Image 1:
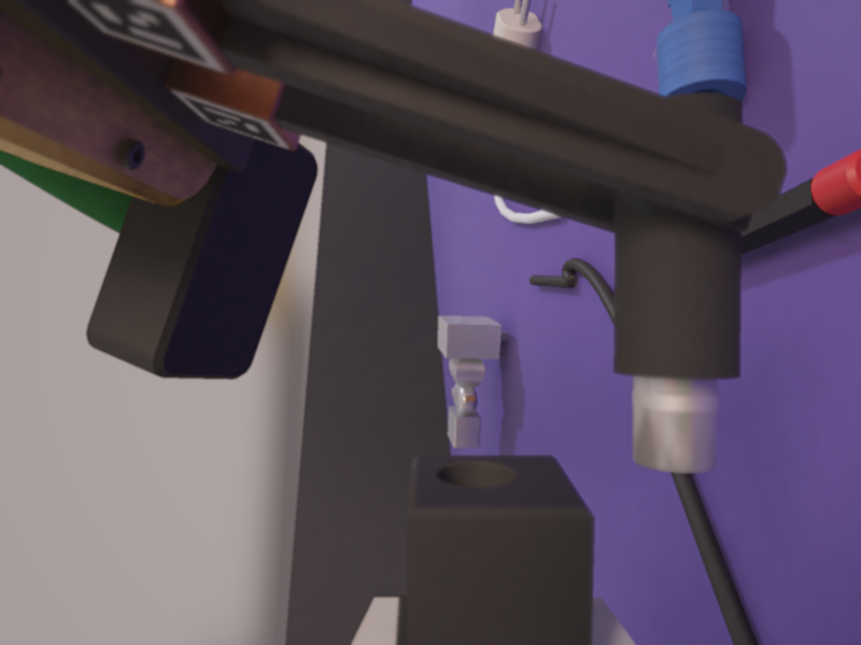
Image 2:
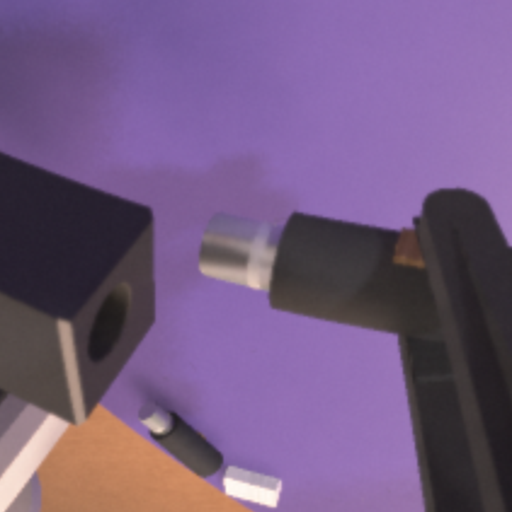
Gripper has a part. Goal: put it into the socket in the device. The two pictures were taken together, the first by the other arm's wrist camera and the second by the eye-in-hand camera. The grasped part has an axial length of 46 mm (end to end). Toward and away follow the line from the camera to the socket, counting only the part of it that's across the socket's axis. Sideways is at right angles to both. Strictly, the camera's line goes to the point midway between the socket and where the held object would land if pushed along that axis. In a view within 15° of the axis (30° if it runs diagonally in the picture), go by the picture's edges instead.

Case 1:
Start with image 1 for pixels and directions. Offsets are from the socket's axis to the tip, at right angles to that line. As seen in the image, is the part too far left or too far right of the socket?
Too far right
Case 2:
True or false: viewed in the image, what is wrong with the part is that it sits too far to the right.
True
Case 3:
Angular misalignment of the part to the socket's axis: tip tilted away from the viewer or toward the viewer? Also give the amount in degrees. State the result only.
toward, 4°
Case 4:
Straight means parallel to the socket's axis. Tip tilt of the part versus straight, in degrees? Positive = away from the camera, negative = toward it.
-4°
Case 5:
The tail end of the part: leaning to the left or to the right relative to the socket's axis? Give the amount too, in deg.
left, 1°
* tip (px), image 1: [674, 463]
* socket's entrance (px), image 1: [475, 473]
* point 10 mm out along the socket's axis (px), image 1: [476, 404]
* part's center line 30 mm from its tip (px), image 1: [675, 238]
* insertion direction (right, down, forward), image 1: [0.00, 1.00, 0.09]
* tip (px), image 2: [211, 243]
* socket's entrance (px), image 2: [110, 323]
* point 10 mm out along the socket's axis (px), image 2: [183, 351]
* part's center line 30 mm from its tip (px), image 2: [402, 283]
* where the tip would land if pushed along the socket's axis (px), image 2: [192, 237]
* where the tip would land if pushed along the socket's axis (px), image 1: [673, 487]
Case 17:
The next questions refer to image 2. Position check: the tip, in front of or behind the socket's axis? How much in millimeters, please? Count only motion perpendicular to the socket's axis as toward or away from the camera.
behind, 21.3 mm
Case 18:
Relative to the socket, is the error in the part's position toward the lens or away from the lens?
Away from the lens
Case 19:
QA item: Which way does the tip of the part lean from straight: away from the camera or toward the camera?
The tip leans 3° away from the camera.
